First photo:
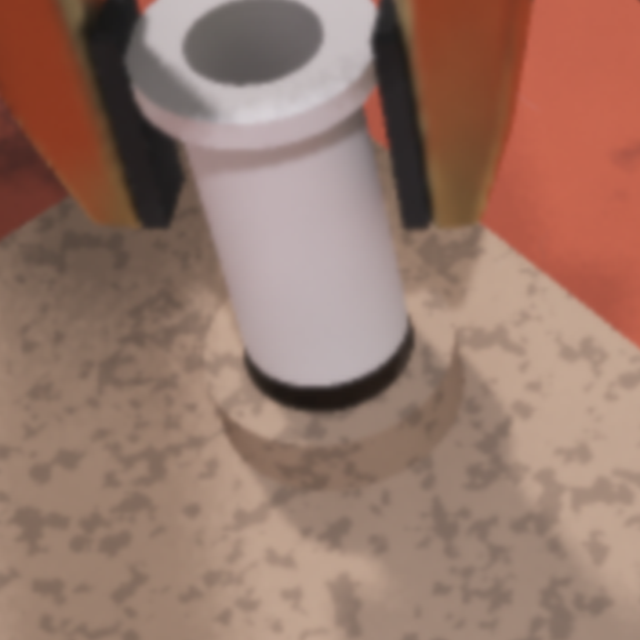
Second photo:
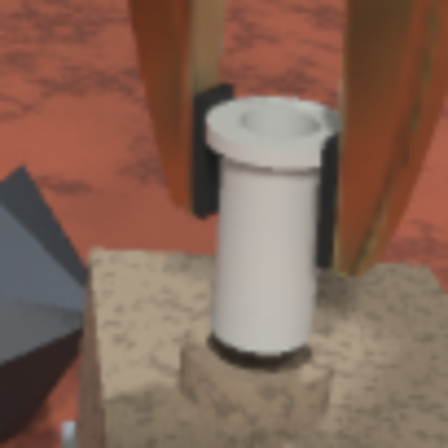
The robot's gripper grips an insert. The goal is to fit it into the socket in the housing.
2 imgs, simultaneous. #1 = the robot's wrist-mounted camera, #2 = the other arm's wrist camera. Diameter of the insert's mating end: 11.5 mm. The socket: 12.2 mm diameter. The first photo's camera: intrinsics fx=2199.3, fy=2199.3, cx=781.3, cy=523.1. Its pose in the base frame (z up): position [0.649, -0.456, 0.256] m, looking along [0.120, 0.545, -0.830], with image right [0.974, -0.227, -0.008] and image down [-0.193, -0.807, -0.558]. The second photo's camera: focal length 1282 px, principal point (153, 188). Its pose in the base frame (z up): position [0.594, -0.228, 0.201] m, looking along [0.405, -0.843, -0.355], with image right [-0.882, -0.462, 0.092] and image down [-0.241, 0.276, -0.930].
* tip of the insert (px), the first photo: (325, 325)
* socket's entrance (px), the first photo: (329, 344)
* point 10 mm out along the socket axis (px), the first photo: (302, 252)
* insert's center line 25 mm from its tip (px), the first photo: (254, 43)
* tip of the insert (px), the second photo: (261, 326)
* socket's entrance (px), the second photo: (259, 346)
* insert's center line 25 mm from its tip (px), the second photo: (279, 124)
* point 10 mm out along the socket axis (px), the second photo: (269, 267)
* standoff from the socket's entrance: 2.4 mm
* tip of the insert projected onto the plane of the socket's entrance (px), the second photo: (258, 345)
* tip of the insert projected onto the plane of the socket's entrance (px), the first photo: (332, 346)

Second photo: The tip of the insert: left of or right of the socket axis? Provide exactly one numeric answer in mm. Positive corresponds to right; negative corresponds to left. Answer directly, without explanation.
-0.1

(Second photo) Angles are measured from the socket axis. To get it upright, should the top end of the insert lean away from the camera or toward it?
away

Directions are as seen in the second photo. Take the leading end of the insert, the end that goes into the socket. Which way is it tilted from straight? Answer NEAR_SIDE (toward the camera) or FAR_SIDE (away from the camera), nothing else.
FAR_SIDE

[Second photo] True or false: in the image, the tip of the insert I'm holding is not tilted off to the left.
True

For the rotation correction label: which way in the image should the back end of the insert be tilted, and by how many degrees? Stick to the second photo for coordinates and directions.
Right, 2.2°
